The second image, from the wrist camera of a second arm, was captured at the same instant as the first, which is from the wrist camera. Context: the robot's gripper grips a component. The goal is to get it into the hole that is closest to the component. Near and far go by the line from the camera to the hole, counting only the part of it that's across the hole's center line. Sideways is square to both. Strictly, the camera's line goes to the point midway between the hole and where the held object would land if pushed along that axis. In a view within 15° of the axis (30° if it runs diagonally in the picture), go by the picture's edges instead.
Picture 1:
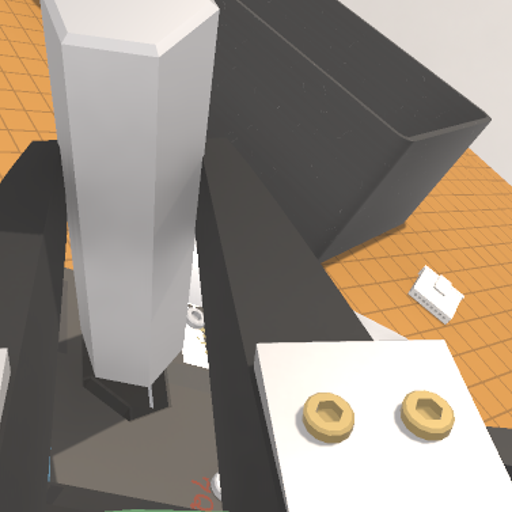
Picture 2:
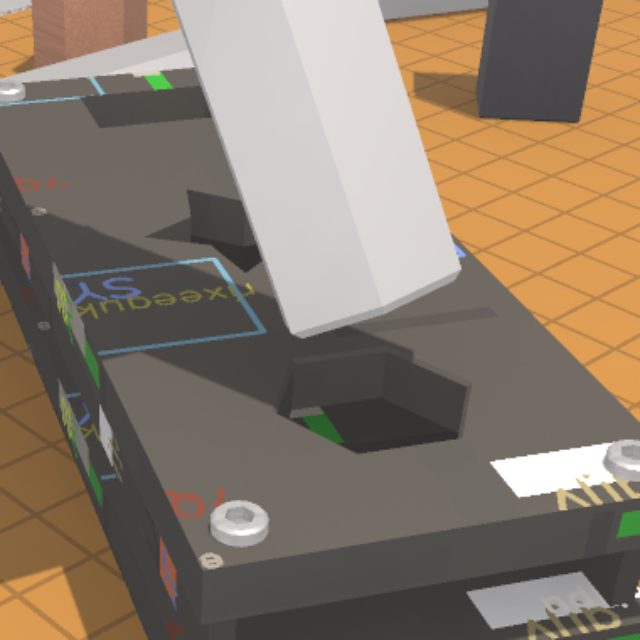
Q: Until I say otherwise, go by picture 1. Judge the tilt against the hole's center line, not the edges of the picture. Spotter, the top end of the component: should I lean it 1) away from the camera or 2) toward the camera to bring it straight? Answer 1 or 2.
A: 1
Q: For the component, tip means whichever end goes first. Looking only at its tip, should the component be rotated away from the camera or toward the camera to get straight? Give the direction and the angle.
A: Toward the camera, 27°
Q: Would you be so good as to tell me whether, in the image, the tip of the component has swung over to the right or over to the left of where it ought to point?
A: It has swung 14° over to the right.
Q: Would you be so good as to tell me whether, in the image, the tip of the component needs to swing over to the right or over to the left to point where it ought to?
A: It needs to swing 14° over to the left.
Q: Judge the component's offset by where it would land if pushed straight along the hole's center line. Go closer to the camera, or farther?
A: Farther.
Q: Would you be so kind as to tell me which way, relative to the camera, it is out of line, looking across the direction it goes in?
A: Toward the camera
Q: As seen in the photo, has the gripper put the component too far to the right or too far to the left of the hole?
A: It has put it too far to the left.
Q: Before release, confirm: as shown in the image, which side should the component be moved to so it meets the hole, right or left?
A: Right
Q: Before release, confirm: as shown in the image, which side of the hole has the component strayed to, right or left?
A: Left
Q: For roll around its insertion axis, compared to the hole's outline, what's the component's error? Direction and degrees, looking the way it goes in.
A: Counterclockwise 18°
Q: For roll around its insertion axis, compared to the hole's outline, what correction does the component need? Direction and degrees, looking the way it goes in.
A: Clockwise 18°
